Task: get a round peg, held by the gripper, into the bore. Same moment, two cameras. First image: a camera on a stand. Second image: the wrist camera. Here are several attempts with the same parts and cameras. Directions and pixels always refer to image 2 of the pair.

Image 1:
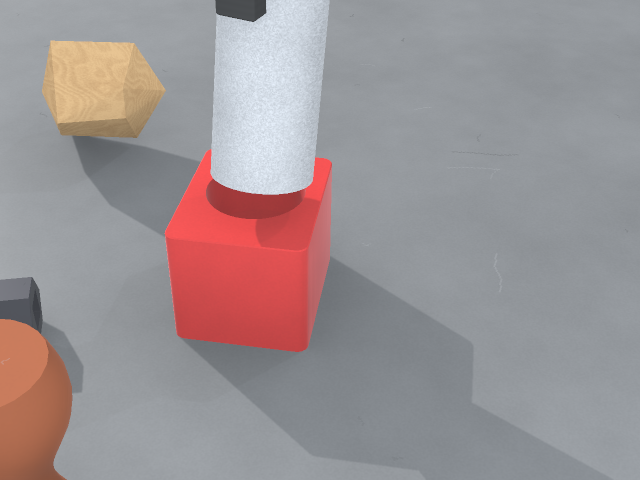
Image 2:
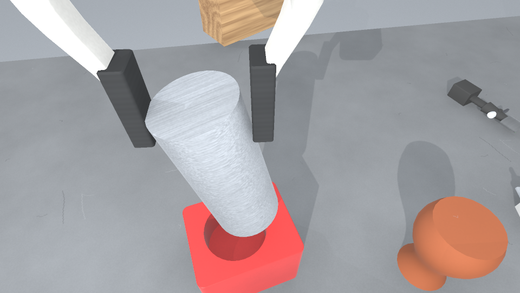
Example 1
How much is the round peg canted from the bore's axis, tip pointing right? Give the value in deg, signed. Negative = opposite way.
11.9
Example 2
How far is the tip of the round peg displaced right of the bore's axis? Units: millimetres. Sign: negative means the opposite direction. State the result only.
7.3
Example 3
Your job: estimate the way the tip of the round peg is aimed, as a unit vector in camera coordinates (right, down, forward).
[0.21, 0.62, 0.76]

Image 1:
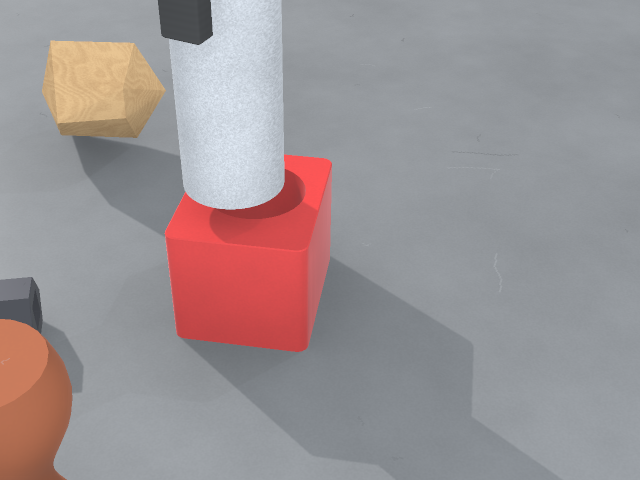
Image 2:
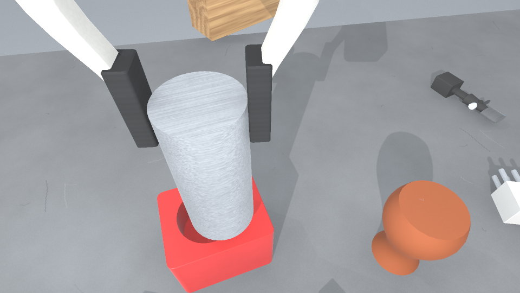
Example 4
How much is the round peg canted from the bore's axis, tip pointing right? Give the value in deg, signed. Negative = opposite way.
-0.2
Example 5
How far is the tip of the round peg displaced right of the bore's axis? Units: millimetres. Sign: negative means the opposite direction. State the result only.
7.4
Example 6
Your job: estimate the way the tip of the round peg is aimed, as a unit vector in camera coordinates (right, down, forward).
[0.01, 0.65, 0.76]
